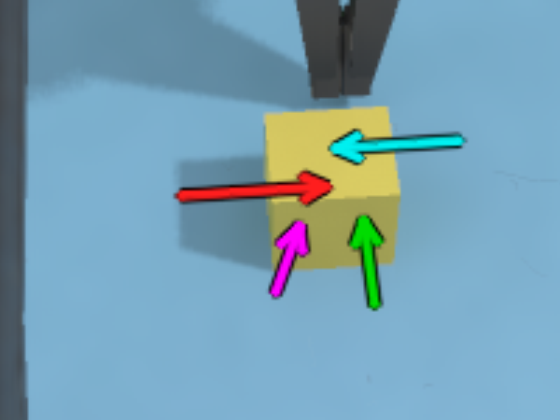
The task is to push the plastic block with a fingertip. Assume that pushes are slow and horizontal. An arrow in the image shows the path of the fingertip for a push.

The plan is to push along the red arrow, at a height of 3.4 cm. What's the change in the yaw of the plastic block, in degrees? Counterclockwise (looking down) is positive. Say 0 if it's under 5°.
24

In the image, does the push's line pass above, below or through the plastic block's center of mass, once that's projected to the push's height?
Below it

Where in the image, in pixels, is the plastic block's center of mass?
(329, 189)

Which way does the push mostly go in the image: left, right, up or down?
right

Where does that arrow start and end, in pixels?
From (181, 195) to (326, 186)
